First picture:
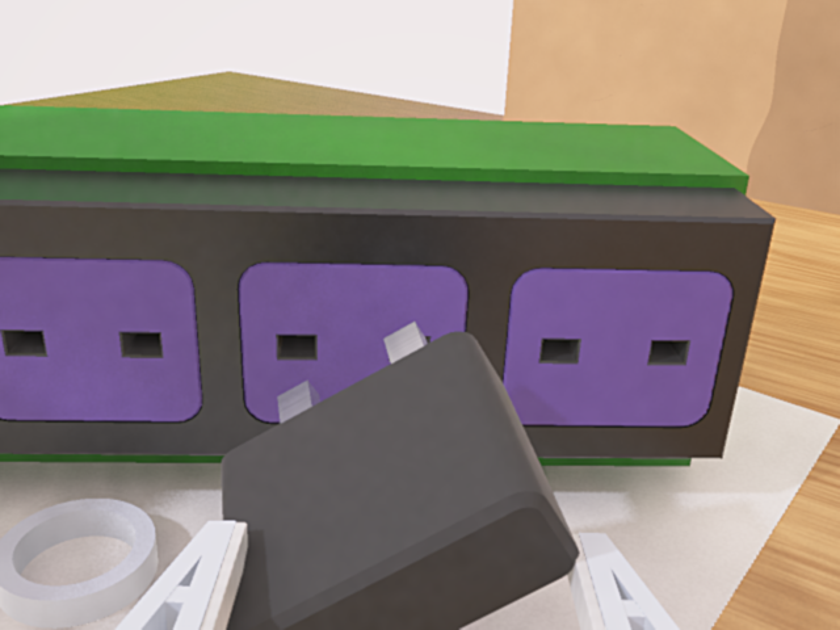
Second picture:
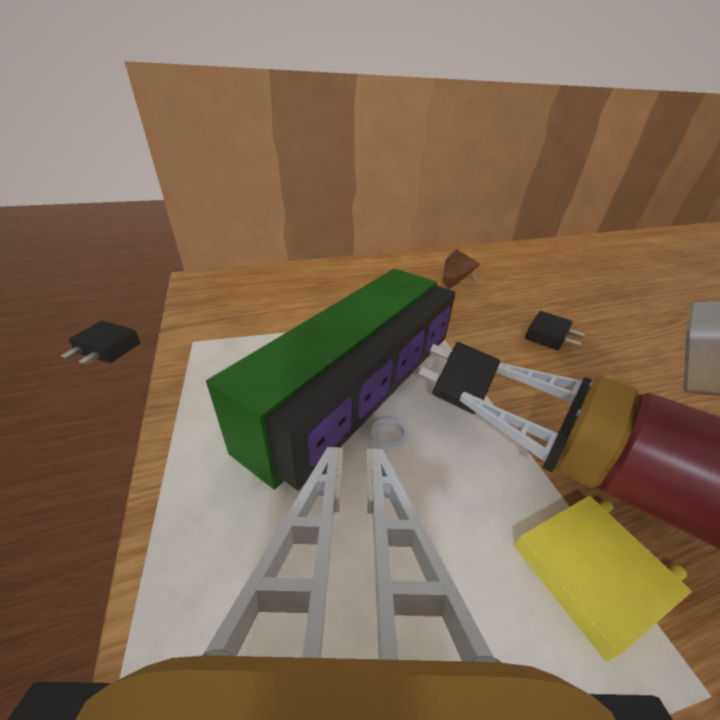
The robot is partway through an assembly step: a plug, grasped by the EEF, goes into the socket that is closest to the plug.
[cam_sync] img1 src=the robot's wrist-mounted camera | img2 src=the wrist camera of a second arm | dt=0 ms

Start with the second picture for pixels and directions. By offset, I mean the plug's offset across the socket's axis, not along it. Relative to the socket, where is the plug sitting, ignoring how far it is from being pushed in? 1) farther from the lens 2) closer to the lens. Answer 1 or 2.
2
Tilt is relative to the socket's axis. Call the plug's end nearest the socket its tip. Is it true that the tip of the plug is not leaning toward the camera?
No
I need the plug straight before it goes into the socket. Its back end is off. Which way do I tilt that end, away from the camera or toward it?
Toward the camera.
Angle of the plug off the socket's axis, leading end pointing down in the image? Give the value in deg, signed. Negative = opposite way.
-1
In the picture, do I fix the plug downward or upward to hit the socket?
Fix it downward in the picture.
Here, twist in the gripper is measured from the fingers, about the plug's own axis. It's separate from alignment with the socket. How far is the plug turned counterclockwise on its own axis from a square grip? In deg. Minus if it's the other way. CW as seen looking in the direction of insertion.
+29
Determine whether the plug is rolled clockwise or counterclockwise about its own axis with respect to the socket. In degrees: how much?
Counterclockwise, 31°
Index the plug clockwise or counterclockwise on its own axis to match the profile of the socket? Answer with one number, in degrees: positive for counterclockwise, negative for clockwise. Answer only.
-31
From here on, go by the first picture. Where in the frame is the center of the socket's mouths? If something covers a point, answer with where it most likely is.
[353, 348]
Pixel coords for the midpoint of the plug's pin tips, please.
[350, 365]
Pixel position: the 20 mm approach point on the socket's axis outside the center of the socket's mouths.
[350, 399]
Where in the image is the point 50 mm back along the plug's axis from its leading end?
[403, 592]
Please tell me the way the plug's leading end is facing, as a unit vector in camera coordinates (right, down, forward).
[-0.21, -0.56, 0.81]
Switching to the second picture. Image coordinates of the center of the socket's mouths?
[410, 355]
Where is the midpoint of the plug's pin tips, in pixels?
[425, 359]
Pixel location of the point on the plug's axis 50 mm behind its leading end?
[484, 385]
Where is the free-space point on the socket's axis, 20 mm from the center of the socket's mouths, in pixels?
[432, 365]
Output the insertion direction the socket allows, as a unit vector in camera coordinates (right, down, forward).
[-0.81, -0.38, 0.44]
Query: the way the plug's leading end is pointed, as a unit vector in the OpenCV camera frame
[-0.88, -0.42, 0.22]
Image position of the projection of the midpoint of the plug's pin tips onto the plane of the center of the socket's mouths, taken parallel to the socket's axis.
[411, 352]
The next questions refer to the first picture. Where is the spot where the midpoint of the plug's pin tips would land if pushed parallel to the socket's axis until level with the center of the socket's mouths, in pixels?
[352, 333]
